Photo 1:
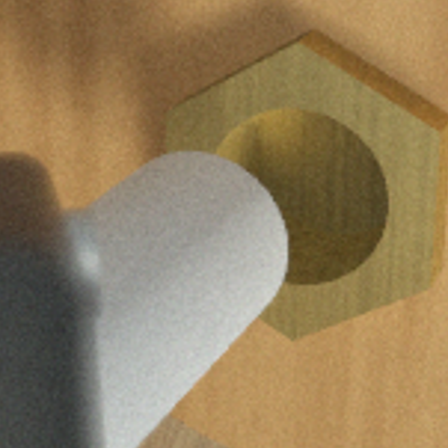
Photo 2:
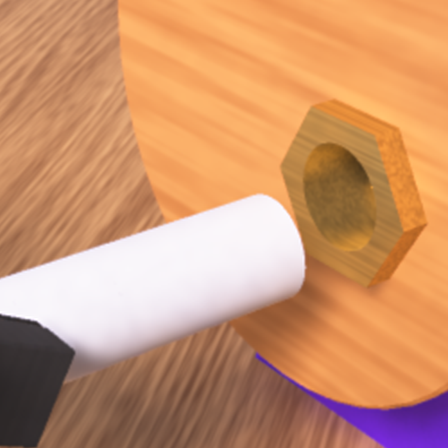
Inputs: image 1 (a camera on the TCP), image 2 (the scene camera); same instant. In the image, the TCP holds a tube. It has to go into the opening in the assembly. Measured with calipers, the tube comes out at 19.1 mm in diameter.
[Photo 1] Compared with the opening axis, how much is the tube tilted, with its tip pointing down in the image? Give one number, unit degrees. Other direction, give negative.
1.1
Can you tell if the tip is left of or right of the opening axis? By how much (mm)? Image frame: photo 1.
left, 5 mm
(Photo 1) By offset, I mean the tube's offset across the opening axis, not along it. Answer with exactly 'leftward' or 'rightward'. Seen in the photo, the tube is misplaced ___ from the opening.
leftward
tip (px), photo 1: (197, 241)
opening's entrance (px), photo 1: (295, 199)
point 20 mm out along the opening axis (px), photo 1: (232, 268)
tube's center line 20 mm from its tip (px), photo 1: (114, 315)
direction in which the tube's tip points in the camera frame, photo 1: [0.50, -0.41, 0.76]
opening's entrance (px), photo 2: (338, 197)
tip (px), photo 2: (271, 246)
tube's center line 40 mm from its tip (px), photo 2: (73, 317)
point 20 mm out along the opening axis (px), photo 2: (250, 226)
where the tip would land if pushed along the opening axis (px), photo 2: (336, 224)
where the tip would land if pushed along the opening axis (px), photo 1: (246, 192)
